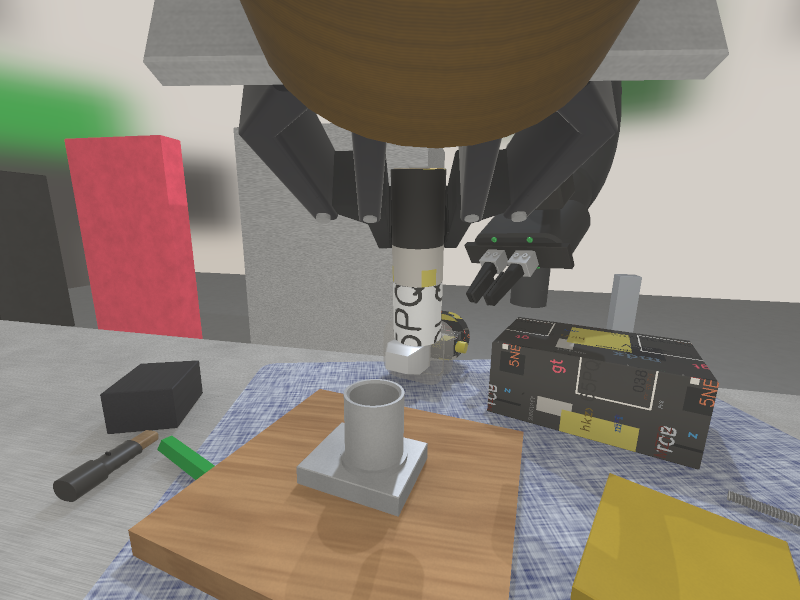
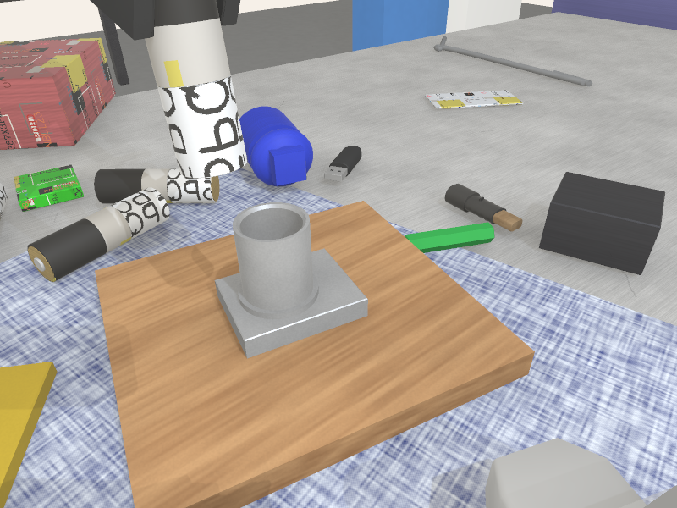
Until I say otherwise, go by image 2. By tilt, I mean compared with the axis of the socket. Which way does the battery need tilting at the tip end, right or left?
Left
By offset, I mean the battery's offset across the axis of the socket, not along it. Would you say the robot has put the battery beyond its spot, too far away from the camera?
No
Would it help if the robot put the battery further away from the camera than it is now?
Yes
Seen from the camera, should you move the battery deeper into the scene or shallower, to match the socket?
Deeper
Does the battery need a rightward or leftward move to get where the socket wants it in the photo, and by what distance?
Rightward, 16.4 mm
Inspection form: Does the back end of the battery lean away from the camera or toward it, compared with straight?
The back end leans 7° away from the camera.
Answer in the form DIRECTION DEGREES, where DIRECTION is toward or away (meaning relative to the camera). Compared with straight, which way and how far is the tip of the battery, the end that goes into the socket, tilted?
toward 7
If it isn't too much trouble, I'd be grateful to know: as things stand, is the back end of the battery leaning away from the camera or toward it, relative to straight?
Away
